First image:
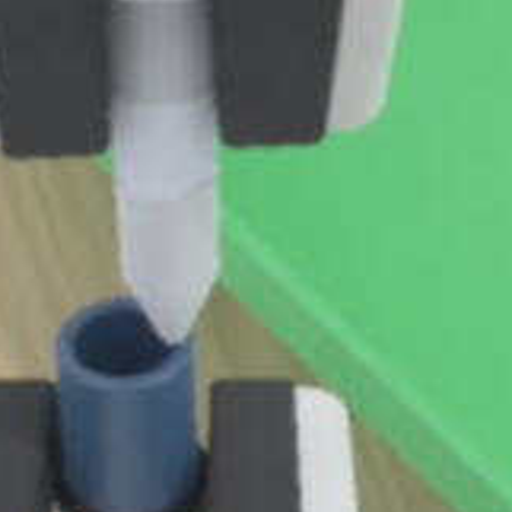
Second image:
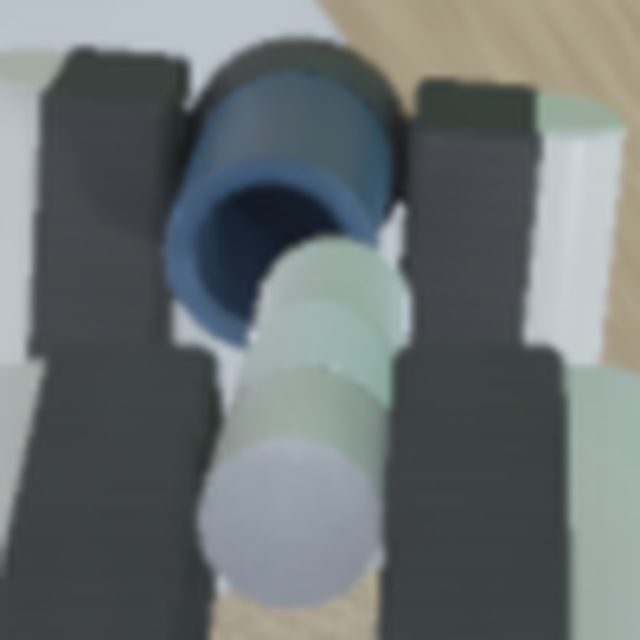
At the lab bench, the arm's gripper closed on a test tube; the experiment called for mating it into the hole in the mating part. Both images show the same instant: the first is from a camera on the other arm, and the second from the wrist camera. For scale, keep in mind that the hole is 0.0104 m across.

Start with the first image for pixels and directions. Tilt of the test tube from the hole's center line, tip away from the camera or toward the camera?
toward

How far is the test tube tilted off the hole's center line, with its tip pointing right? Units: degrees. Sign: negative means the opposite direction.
0.3

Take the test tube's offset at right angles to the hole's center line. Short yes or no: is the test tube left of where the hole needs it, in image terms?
No
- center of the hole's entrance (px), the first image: [123, 338]
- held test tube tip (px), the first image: [173, 335]
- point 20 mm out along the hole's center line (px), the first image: [112, 175]
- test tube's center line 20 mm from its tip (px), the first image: [165, 167]
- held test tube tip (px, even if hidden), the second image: [345, 264]
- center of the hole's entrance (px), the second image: [270, 258]
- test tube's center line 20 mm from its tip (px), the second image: [320, 381]
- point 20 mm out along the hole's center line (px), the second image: [237, 388]
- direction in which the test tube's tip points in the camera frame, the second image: [0.01, -0.19, 0.98]
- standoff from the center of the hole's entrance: 0 mm
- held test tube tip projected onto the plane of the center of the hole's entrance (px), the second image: [345, 263]
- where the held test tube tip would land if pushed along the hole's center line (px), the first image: [173, 337]
